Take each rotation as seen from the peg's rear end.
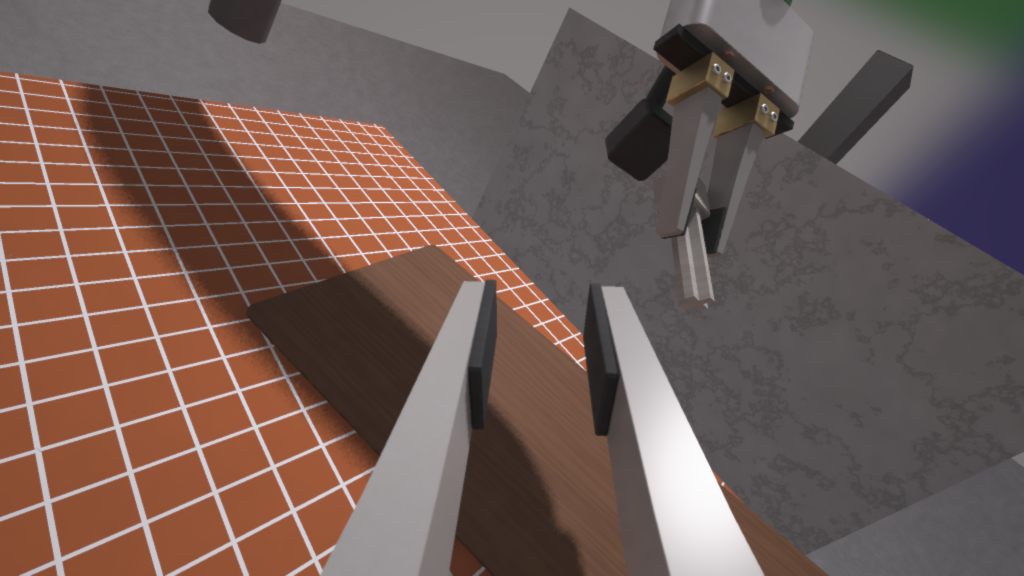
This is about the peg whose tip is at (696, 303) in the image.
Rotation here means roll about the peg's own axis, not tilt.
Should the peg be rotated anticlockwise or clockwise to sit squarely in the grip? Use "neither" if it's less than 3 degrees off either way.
clockwise
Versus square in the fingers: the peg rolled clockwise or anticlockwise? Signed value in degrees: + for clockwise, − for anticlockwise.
-14
